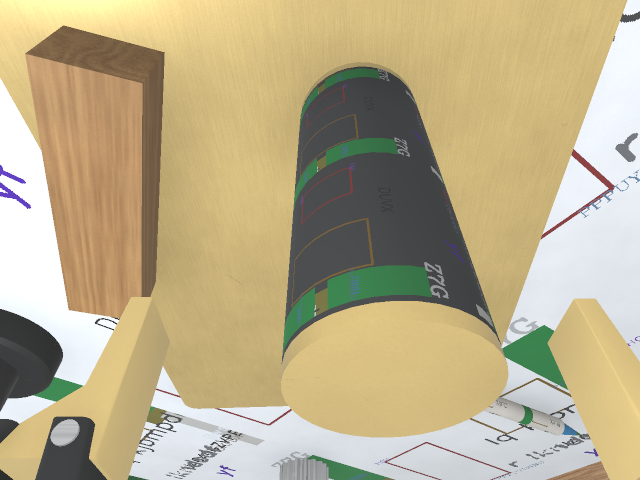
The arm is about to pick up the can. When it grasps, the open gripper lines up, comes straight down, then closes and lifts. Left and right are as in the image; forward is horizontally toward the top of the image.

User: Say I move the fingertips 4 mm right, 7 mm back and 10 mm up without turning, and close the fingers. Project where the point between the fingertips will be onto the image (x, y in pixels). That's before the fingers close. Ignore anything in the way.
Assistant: (377, 371)

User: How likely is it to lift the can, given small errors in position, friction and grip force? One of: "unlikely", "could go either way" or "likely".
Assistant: likely

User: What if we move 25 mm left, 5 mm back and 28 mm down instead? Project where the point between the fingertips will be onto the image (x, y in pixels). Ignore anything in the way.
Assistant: (269, 258)

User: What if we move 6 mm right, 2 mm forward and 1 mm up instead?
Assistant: (386, 320)

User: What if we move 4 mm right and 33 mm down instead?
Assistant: (367, 233)

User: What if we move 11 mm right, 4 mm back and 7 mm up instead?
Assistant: (405, 357)

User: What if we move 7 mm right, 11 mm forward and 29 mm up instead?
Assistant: (414, 410)

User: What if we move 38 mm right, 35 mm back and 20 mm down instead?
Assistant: (463, 337)

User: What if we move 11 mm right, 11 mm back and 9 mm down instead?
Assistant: (396, 321)

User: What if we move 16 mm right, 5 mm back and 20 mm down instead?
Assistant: (411, 276)
